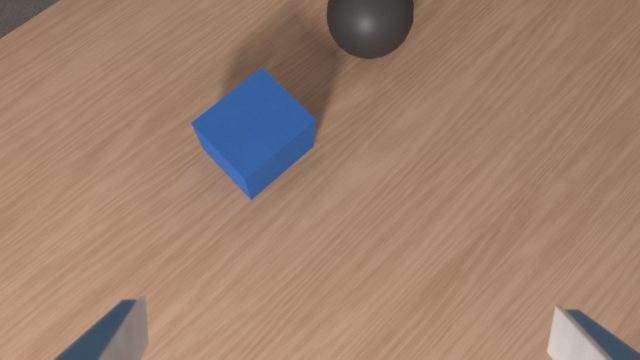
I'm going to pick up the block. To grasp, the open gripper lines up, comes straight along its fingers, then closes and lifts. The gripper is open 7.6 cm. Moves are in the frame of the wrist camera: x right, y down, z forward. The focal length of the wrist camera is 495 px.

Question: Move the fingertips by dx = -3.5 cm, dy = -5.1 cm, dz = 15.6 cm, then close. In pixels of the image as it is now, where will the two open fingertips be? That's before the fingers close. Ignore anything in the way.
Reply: [186, 129] and [337, 134]

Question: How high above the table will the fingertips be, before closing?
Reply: 1.9 cm

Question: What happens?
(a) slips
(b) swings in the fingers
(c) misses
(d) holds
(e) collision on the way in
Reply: d
